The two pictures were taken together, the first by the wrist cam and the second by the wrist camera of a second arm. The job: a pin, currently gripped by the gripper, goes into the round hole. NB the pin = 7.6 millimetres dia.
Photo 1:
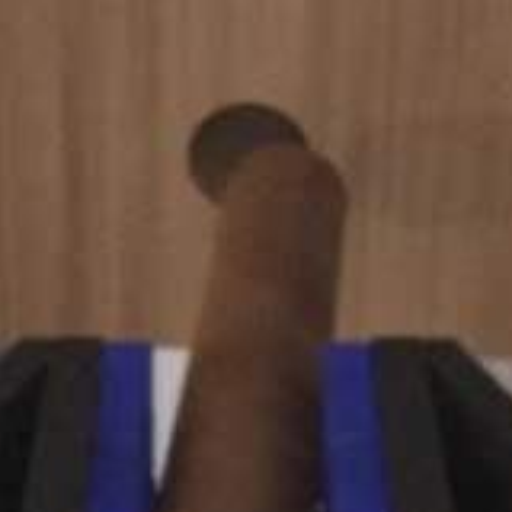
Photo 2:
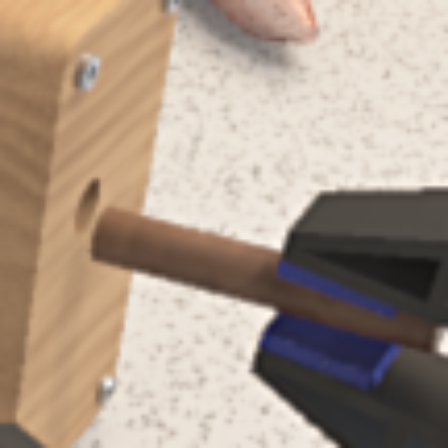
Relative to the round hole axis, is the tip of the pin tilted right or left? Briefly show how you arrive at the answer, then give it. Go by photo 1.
Tip at [287, 199]
30 mm back along its center line: [240, 483]
If it were straight, that would be at [278, 495]
The difference has a component of 39.1 px left
At about 20.83 px/mm, that's 39.1 / 20.83 = 1.9 mm
Its rear end leans asin(1.9 / 30) = 4° that way, so its tip points right
Answer: right
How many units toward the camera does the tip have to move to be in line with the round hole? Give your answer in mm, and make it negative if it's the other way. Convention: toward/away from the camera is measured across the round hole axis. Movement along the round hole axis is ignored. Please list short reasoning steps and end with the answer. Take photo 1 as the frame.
Photo 1: tip at [287, 199], round hole at [248, 158]
Photo 2: tip at [101, 233], round hole at [87, 206]
Let g be the gap along the axis, d the offset away from photo 1's camera, and s the offset to the right in photo 1
s ≈ 2.6 mm
In photo 1 it looks 2.4 mm out along the axis: 0.46 g + 0.89 d - 0.02 s = 2.4
In photo 2 it looks 2.9 mm out along the axis: 0.95 g - 0.26 d + 0.15 s = 2.9
Solving: g = 3.0 mm, d = 1.2 mm
Answer: 1.2
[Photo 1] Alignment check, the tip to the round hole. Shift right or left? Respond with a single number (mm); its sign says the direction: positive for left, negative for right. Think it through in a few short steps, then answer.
Tip at [287, 199], round hole at [248, 158]
Gap along the axis ≈ 3.0 mm
Pushed straight in, it lands at [288, 177]
Its miss has a component of 40.3 px right
Scale that way ≈ 15.78 px/mm
Offset = 40.3 / 15.78 = 2.6 mm
Answer: 2.6
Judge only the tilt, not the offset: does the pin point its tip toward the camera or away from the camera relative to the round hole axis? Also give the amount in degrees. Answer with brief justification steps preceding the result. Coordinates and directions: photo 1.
Tip at [287, 199]
30 mm back along its center line: [240, 483]
If it were straight, that would be at [278, 495]
The difference has a component of 9.6 px toward the camera
At about 16.89 px/mm, that's 9.6 / 16.89 = 0.6 mm
Its rear end leans asin(0.6 / 30) = 1° that way, so its tip points away from the camera
Answer: away, 1 degree
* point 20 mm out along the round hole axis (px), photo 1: [236, 327]
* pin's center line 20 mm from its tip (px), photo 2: [252, 273]
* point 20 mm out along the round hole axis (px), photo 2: [233, 254]
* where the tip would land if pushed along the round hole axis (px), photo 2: [80, 226]
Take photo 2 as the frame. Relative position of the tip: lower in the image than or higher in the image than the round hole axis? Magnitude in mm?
lower, 2.8 mm
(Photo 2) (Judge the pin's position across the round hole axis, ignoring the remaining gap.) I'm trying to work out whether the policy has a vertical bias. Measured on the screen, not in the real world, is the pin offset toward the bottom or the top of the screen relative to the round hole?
Bottom
